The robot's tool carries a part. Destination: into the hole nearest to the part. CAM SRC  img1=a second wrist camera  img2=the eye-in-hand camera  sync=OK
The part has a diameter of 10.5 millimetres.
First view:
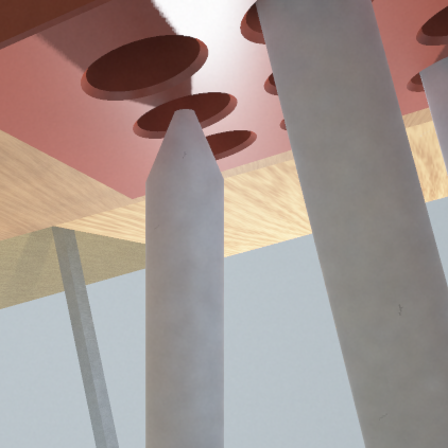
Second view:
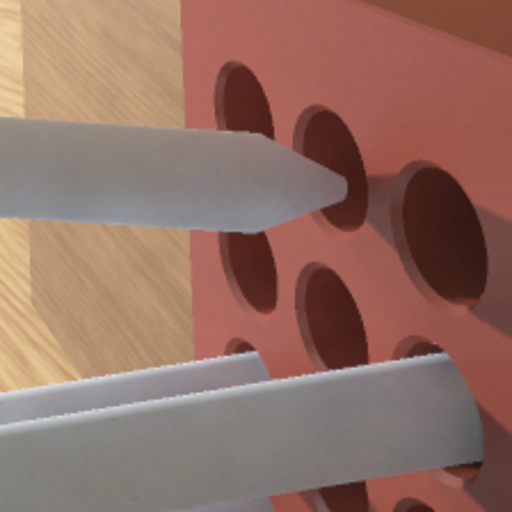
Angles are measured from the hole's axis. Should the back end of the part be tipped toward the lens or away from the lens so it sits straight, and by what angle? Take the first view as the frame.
Toward the lens, 3°

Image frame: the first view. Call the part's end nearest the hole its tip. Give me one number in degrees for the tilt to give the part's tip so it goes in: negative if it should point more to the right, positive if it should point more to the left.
+13°

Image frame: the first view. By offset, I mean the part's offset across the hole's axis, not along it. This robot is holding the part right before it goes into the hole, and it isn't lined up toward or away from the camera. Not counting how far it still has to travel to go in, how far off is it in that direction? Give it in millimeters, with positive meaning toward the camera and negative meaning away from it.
+3.1 mm
